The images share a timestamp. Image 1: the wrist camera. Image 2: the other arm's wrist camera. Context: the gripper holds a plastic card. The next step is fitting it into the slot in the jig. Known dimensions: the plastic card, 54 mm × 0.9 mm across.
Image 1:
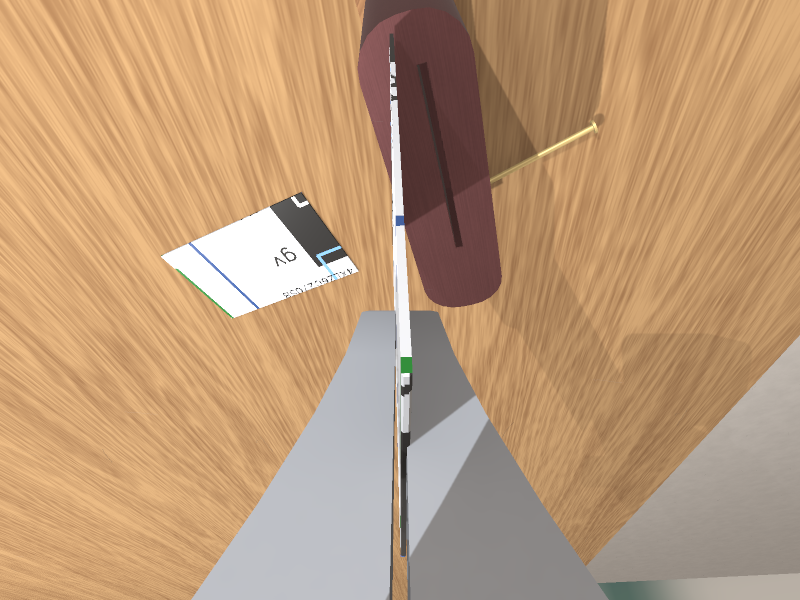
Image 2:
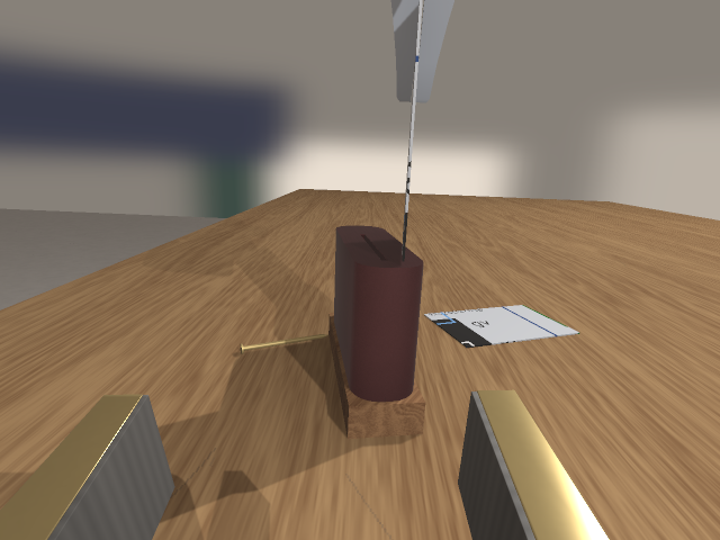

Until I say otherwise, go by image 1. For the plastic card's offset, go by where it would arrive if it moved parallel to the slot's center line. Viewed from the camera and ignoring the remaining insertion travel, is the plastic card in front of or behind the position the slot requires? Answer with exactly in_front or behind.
in_front
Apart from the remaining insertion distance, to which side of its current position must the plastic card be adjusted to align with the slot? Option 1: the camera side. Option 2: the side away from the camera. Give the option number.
2
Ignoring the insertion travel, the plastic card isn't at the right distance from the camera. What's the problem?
It's too close to the camera.
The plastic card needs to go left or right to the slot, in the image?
Right
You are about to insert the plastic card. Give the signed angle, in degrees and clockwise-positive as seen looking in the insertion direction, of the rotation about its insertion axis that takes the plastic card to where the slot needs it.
-15°
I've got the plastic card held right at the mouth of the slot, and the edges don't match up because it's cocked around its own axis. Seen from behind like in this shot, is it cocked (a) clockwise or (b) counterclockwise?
a
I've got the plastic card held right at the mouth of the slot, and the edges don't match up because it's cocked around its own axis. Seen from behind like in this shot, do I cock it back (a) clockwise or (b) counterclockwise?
b
